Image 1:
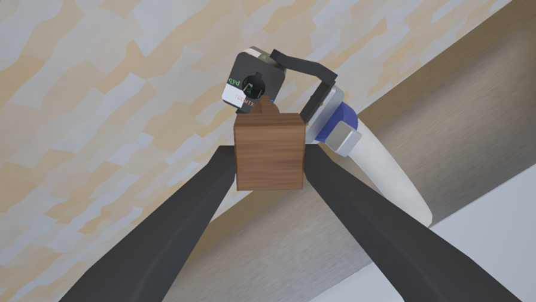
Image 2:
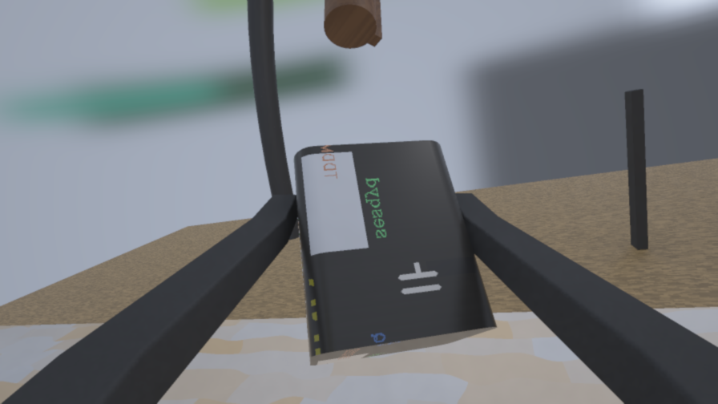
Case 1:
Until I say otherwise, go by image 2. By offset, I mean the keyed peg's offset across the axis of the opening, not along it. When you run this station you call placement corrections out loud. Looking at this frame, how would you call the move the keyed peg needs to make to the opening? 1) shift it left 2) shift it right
1

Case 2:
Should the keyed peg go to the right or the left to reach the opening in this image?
The left

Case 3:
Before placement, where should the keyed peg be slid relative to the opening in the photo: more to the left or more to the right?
It should be slid more to the left.

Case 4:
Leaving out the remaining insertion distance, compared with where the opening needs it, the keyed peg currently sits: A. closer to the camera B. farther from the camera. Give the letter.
A

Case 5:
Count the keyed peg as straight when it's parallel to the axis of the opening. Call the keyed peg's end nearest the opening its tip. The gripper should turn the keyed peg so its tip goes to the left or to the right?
So the tip goes to the right.

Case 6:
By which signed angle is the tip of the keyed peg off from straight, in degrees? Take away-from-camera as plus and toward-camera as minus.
+3°

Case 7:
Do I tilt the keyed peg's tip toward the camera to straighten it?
Yes.

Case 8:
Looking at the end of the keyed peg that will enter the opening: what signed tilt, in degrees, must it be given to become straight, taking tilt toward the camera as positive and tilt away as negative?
3°
